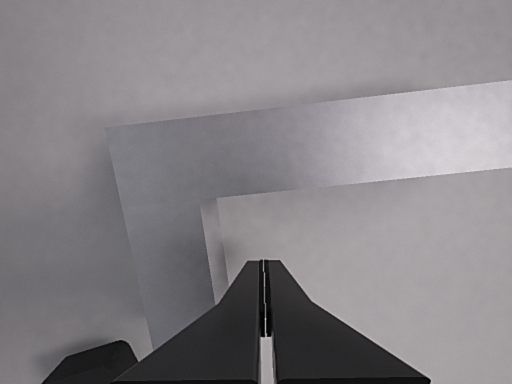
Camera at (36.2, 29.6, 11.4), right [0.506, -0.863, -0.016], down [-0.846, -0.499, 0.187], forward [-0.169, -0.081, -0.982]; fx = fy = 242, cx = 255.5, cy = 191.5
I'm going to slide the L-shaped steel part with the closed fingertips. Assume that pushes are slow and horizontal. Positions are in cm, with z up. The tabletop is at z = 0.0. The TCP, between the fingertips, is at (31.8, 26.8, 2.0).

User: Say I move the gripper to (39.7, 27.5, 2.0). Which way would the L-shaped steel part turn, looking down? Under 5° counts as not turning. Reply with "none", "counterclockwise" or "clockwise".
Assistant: counterclockwise

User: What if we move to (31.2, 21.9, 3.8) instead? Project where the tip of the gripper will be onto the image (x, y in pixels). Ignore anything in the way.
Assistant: (371, 372)
